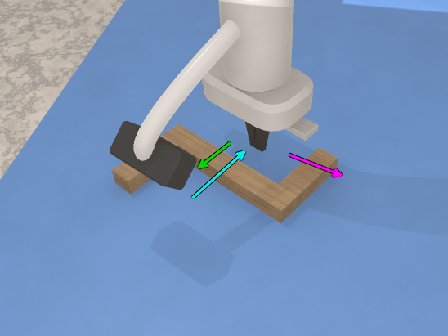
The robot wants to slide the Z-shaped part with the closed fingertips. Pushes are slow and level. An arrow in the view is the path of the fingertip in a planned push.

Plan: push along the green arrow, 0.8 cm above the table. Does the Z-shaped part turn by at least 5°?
Yes.
